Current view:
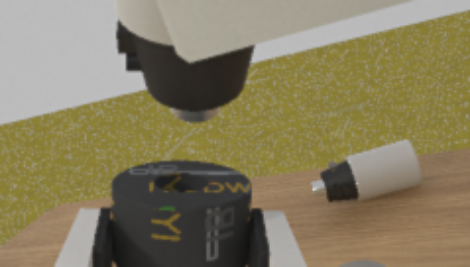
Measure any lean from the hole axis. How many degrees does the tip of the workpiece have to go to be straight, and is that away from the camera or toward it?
25°, toward the camera

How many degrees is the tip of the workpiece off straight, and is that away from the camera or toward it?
25°, away from the camera

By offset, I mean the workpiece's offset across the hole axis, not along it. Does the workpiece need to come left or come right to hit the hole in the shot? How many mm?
Left, 2.5 mm
